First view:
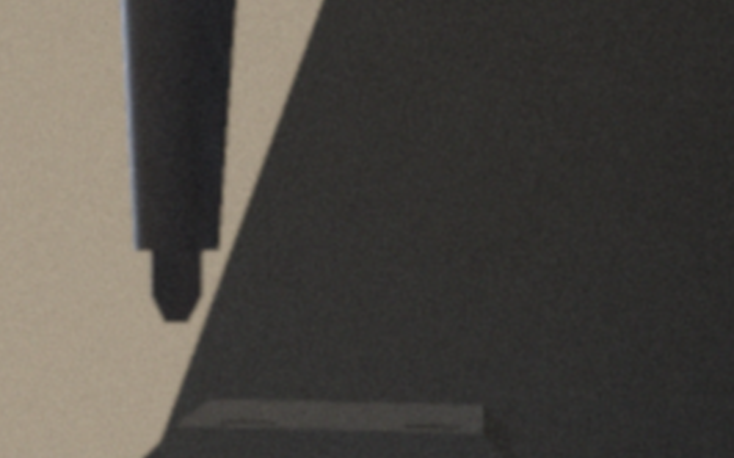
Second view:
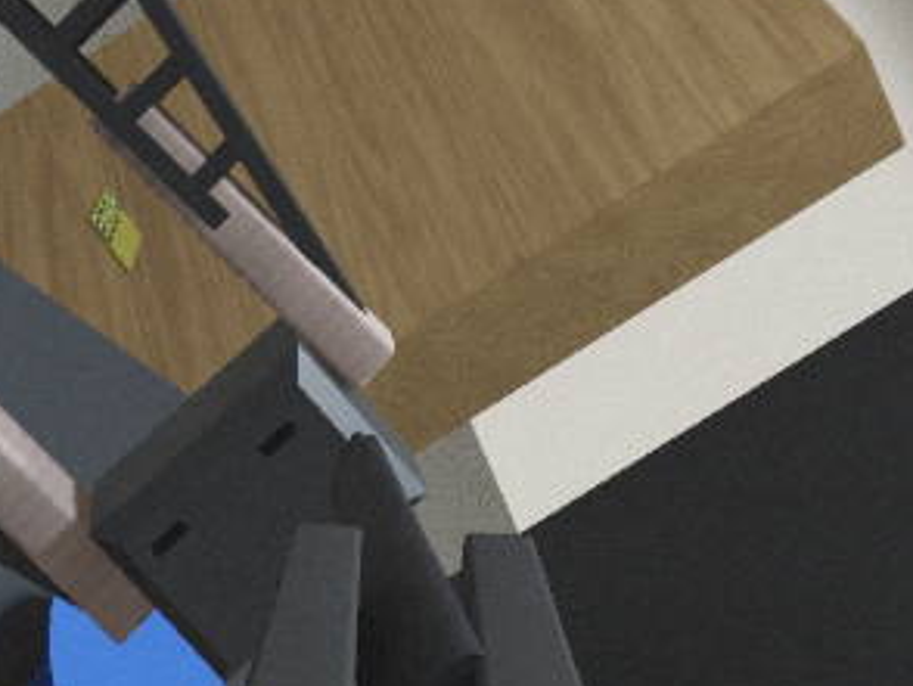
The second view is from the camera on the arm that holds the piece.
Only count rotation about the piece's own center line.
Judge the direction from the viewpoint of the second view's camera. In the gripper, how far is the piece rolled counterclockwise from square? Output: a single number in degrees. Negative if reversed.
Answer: -30
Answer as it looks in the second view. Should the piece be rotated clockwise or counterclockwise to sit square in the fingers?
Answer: Counterclockwise
